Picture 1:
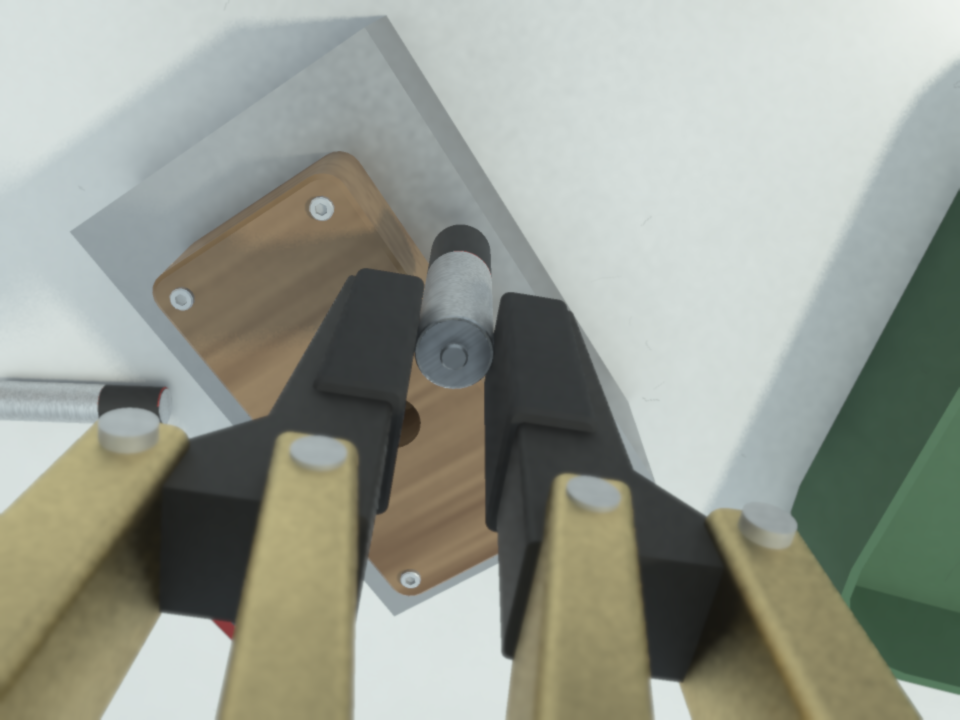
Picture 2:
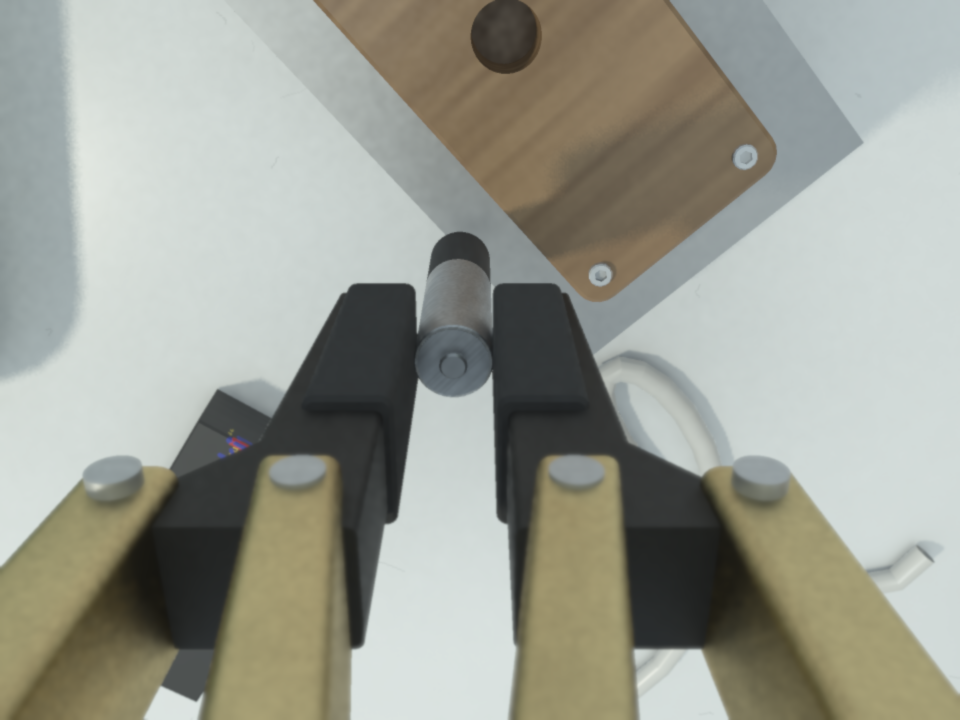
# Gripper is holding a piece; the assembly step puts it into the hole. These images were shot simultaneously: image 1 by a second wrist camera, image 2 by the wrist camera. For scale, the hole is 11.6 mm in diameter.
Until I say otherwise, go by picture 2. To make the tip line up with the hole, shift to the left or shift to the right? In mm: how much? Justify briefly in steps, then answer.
Tip at (460, 259), hole at (506, 36)
Gap along the axis ≈ 2.1 mm
Pushed straight in, it lands at (460, 256)
Its miss has a component of 45.4 px to the left
Scale that way ≈ 5.87 px/mm
Offset = 45.4 / 5.87 = 7.7 mm
=> 7.7 mm right

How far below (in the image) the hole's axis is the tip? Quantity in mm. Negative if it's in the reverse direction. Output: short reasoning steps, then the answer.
Tip at (460, 259), hole at (506, 36)
Gap along the axis ≈ 2.1 mm
Pushed straight in, it lands at (460, 256)
Its miss has a component of 218.8 px toward the bottom of the picture
Scale that way ≈ 5.93 px/mm
Offset = 218.8 / 5.93 = 36.9 mm
=> +36.9

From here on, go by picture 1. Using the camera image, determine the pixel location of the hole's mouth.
(391, 422)

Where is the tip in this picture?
(460, 252)

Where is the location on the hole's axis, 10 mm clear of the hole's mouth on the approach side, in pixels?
(386, 448)

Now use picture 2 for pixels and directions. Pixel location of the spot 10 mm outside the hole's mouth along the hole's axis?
(508, 41)

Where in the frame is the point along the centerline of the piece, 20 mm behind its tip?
(457, 299)

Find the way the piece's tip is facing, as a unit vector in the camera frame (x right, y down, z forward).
[0.00, -0.41, 0.91]

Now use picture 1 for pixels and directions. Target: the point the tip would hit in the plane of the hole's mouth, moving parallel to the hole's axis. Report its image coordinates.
(461, 249)
